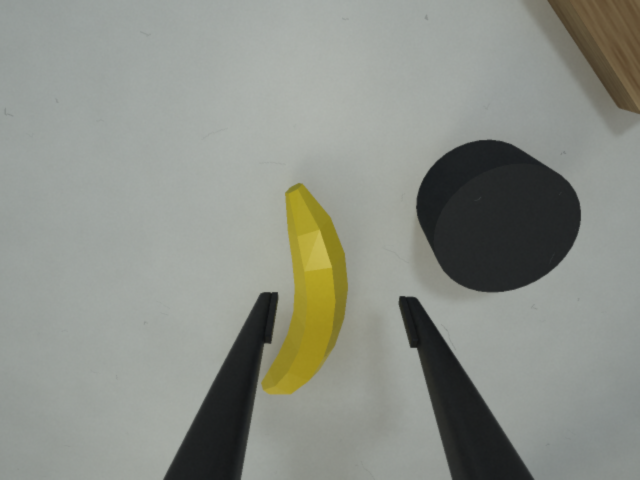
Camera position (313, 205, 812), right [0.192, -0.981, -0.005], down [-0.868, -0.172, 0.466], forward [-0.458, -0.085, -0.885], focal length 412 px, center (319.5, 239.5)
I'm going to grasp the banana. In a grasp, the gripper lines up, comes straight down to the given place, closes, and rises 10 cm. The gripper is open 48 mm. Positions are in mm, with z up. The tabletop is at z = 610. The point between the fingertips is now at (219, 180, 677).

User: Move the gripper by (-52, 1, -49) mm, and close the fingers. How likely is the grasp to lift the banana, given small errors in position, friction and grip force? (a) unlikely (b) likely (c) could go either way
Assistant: c
